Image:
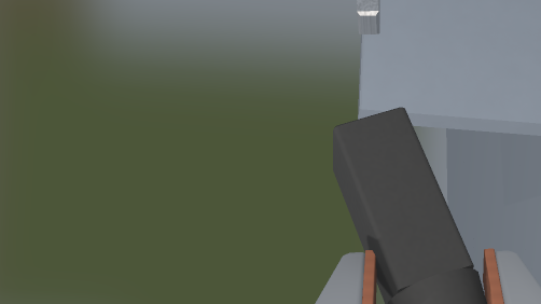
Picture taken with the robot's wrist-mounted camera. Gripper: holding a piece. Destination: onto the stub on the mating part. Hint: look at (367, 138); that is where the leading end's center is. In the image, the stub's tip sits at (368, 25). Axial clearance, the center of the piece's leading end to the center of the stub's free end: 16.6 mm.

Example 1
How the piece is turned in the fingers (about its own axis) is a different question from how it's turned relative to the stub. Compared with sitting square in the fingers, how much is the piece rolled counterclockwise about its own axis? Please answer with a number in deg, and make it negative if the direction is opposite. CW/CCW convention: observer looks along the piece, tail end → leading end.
-5

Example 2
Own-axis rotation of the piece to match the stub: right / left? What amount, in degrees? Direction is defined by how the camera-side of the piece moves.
5° left

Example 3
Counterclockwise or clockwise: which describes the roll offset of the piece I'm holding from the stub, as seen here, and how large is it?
Clockwise, 5°.

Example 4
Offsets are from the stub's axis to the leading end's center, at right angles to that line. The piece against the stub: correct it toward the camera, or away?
toward the camera

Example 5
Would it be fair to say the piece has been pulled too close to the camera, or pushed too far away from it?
pushed

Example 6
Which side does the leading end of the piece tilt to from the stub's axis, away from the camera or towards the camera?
away

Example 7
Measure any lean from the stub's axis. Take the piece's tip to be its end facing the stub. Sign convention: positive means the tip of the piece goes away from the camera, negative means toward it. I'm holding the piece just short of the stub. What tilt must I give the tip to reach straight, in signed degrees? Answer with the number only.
-2

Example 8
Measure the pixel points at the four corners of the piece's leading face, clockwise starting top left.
(332, 125), (404, 104), (398, 150), (332, 170)

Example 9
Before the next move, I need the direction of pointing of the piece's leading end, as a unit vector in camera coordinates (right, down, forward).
[-0.35, -0.86, 0.37]

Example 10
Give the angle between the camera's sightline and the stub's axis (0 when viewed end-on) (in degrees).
55

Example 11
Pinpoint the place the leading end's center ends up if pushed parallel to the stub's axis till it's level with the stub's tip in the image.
(367, 39)

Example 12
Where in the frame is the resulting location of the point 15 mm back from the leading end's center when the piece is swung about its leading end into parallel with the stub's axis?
(366, 237)

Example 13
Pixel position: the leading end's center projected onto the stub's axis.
(368, 126)
